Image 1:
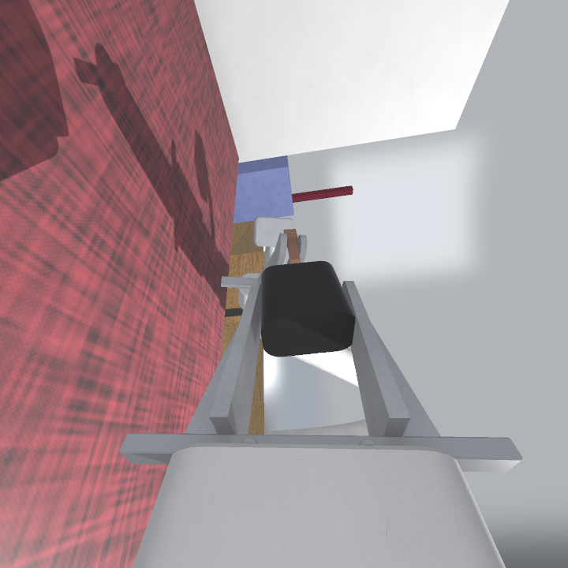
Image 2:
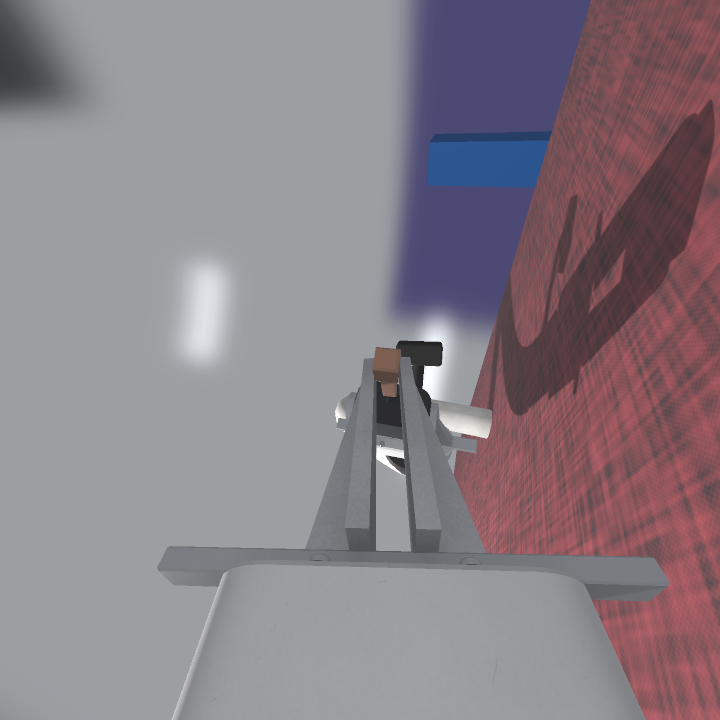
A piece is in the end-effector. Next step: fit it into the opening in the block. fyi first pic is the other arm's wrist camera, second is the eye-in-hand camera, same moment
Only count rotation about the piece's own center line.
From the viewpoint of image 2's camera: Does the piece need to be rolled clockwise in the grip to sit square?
no

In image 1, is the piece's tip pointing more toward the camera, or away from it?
toward

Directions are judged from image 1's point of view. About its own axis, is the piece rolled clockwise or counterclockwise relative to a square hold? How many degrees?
9.1 deg counterclockwise

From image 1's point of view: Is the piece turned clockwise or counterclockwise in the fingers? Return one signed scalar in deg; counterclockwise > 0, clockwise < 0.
9.1
